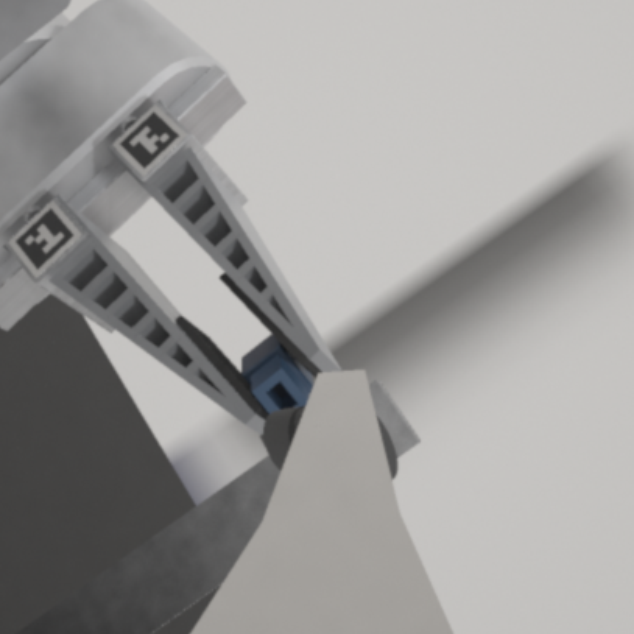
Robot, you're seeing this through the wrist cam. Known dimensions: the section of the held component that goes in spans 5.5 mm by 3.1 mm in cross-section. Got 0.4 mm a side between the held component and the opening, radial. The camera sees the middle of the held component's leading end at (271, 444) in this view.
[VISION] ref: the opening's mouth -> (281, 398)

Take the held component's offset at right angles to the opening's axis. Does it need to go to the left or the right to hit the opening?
right
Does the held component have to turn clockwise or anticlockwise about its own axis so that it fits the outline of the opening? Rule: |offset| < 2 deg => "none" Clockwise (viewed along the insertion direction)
anticlockwise
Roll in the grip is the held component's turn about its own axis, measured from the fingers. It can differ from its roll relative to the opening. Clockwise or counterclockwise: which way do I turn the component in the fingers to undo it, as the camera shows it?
clockwise
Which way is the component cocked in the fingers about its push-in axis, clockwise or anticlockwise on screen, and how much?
anticlockwise, 16°
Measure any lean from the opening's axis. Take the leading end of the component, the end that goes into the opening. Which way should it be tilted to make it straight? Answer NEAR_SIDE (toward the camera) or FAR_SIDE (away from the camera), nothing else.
NEAR_SIDE
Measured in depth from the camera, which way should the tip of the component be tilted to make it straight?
Toward the camera
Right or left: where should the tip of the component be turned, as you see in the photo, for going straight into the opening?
right
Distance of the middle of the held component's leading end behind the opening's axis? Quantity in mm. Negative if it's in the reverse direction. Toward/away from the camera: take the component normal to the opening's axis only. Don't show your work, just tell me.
0.1
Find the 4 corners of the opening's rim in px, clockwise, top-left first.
(265, 393), (279, 381), (297, 403), (283, 415)
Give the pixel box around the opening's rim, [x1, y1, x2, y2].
[265, 381, 297, 415]
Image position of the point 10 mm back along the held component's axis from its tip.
(285, 444)
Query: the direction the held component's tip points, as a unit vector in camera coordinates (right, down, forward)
[-0.32, 0.26, 0.91]
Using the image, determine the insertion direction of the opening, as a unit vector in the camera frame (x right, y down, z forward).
[-0.12, -0.05, 0.99]
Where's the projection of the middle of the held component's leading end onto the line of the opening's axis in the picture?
(289, 441)
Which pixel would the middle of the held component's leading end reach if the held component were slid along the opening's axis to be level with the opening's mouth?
(266, 401)
